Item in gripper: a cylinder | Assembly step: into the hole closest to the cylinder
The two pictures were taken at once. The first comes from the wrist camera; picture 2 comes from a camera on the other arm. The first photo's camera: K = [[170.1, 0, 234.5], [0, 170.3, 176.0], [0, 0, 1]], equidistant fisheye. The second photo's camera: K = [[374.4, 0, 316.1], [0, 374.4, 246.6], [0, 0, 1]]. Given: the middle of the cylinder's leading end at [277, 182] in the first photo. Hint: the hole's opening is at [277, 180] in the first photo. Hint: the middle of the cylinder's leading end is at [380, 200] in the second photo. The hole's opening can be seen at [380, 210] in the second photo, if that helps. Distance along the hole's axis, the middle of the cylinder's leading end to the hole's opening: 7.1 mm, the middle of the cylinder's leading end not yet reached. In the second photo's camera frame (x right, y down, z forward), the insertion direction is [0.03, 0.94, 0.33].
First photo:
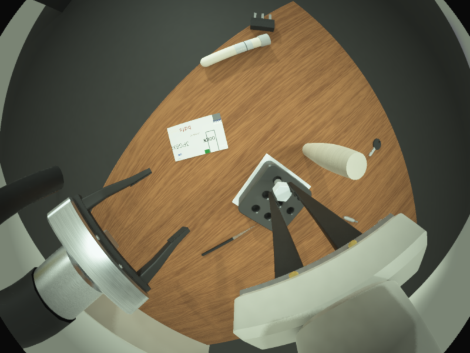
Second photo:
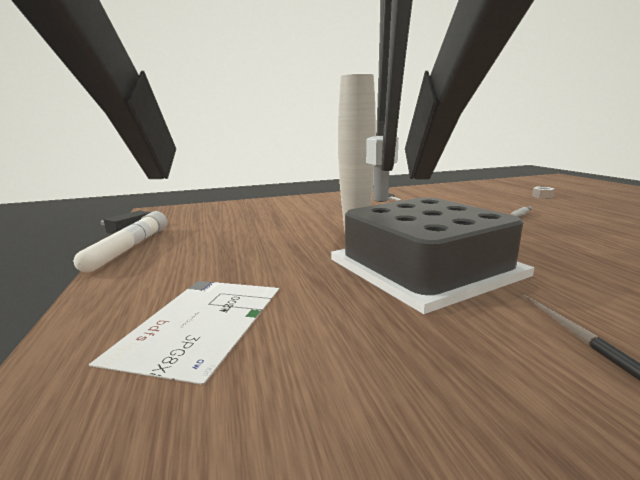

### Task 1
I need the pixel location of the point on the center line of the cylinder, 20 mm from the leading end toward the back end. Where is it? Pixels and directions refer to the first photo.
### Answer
[280, 187]
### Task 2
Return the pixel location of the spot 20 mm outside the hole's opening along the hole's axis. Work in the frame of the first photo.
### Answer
[280, 185]
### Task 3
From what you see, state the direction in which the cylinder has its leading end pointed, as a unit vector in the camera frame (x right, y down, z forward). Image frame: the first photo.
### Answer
[0.10, -0.28, 0.96]
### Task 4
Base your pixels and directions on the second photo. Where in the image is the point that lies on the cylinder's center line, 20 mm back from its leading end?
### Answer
[381, 169]
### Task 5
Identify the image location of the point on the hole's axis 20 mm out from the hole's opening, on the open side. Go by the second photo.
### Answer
[381, 180]
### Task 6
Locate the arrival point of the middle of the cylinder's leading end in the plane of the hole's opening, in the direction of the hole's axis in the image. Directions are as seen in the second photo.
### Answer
[380, 210]
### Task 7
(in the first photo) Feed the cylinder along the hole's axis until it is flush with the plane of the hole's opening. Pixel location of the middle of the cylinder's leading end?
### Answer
[276, 180]
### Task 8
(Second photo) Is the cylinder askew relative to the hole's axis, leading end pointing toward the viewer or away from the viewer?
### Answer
Away
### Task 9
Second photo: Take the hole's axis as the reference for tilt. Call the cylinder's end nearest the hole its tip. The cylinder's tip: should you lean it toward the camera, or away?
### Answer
toward
